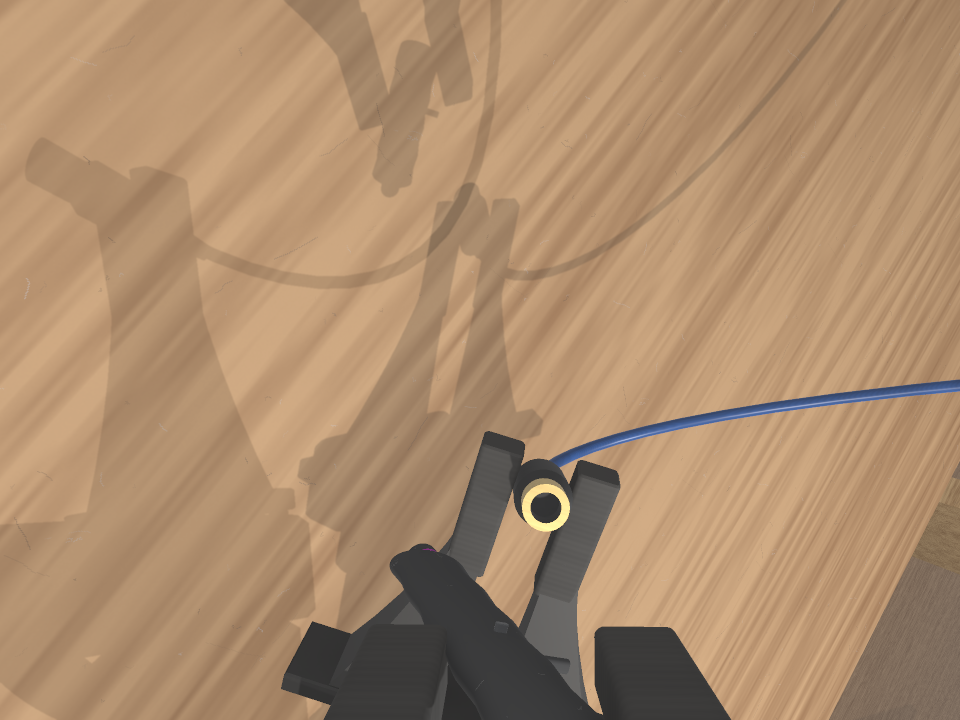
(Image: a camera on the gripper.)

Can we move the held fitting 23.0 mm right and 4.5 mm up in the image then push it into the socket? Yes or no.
No. Tilt the held fitting's back end 21° left, pivoting on its tip. Then make that move, and slide it straight in.
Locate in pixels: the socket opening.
(545, 507)
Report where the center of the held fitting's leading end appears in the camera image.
(420, 559)
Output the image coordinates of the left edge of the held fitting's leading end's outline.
(404, 562)
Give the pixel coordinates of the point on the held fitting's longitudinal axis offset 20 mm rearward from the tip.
(455, 605)
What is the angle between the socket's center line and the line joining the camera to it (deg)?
14
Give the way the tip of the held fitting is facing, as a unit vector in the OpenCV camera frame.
[-0.33, -0.04, 0.94]
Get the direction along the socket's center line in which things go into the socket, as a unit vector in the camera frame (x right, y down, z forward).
[0.03, -0.01, 1.00]
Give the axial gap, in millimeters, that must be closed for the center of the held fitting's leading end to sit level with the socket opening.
Can't tell exactly from nearly end-on: probably 12 to 26 mm. A side view would help.
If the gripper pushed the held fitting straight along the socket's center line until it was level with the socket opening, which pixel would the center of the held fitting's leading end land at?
(432, 528)
